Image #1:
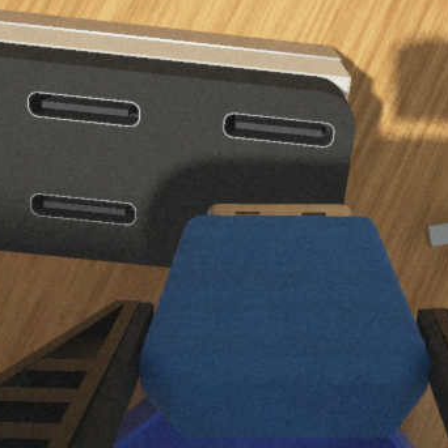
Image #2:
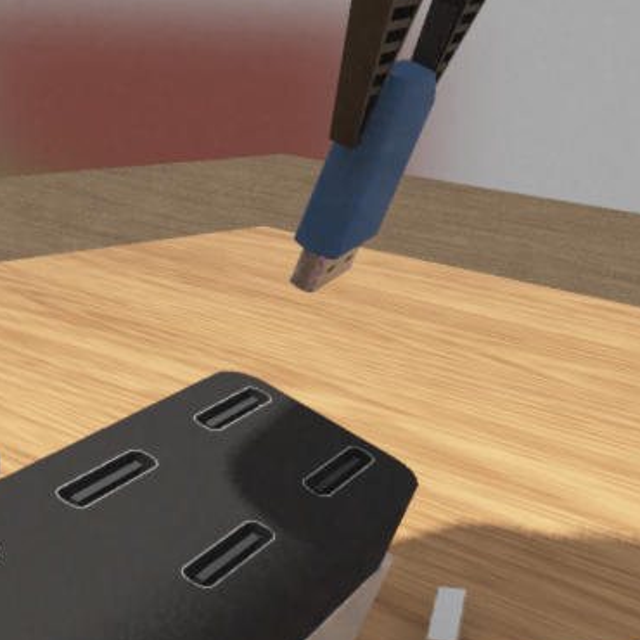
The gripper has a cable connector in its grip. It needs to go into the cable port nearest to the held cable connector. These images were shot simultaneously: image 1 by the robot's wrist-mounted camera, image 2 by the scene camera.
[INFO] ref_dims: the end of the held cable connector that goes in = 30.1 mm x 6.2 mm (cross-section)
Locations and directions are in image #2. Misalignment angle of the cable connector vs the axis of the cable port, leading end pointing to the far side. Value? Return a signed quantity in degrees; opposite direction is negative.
-1

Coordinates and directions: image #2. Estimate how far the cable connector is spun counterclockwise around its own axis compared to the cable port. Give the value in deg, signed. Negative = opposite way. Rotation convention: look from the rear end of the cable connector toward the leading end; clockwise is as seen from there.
6

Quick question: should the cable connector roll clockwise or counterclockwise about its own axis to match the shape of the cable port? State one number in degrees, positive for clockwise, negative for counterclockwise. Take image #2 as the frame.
6

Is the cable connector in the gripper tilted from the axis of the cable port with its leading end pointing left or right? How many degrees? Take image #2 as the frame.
Left, 1°

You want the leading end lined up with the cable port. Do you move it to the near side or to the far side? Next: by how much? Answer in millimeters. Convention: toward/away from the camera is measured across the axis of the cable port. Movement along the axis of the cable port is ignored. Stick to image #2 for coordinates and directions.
Far side, 1.1 mm

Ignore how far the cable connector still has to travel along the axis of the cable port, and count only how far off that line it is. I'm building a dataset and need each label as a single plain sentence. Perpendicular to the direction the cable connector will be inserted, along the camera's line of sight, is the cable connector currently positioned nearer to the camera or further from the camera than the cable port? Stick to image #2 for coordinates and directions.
It is positioned nearer to the camera.
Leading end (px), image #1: (280, 217)
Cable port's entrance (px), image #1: (278, 130)
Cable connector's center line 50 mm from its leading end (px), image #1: (285, 405)
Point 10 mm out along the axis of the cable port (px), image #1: (278, 140)
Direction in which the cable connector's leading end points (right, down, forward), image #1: [-0.01, -0.28, 0.96]
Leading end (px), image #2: (320, 274)
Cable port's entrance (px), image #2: (234, 408)
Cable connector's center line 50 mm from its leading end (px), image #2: (405, 73)
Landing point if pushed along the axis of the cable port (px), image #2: (260, 421)
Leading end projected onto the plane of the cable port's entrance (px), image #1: (280, 154)
